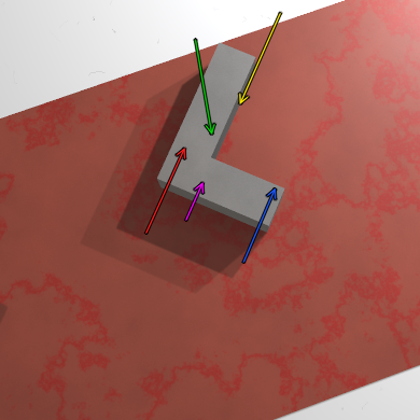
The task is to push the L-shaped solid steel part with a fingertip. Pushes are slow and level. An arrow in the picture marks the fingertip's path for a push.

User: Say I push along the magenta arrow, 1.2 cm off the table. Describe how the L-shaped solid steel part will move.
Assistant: It slides along with almost no turn.
